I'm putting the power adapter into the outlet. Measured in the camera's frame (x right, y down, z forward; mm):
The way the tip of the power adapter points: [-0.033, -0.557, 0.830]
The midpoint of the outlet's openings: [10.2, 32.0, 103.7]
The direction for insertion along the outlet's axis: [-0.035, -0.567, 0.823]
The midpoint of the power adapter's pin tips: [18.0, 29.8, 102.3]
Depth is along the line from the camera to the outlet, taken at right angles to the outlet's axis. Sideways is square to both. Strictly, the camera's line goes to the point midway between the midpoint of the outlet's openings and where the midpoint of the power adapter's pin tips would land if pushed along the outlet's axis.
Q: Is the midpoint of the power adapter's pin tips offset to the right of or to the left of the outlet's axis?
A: Right
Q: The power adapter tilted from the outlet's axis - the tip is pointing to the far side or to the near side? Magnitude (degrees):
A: 0.7° to the far side
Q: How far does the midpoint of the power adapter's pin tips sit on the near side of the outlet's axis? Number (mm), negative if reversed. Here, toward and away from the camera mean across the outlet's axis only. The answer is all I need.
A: 1
